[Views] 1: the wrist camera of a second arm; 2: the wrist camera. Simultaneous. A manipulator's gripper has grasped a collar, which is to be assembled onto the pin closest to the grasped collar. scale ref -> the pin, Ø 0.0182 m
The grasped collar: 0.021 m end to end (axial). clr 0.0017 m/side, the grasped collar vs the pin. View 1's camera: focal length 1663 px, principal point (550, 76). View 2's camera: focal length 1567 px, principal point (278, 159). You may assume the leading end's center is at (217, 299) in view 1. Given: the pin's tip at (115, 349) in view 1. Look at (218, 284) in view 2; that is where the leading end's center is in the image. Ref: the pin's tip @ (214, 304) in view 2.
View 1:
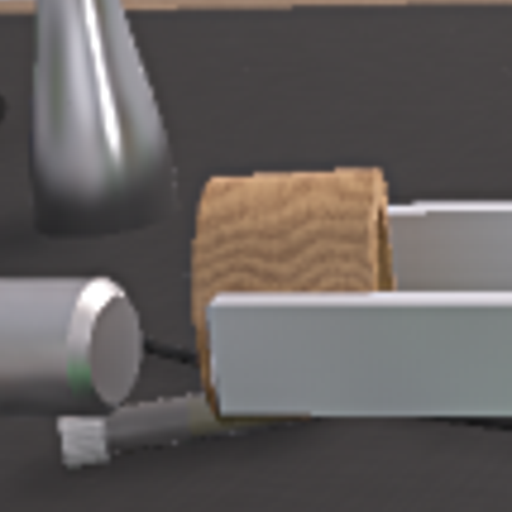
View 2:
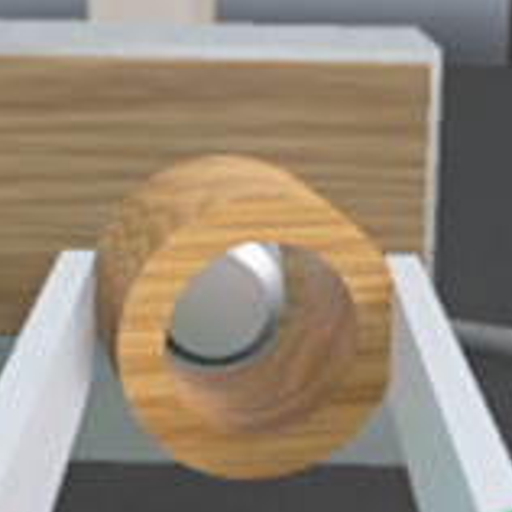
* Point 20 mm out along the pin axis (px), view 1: (257, 349)
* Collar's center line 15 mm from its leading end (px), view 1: (334, 292)
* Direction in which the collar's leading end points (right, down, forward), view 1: [-1.00, 0.06, -0.02]
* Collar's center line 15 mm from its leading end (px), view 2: (248, 322)
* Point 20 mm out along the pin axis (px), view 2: (210, 349)
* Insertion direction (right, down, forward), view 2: [-0.02, -0.17, 0.98]
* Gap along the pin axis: 15 mm
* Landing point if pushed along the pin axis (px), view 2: (220, 254)
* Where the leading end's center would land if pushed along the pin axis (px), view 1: (111, 300)
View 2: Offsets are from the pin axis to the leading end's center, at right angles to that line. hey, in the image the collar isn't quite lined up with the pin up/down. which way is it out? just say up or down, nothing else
up
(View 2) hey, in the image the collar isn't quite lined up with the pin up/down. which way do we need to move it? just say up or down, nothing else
down
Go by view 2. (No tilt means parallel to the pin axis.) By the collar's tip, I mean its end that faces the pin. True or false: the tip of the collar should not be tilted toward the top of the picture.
True
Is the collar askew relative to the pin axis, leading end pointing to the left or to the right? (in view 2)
Left
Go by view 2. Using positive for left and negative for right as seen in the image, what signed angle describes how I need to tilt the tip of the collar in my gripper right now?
-14°
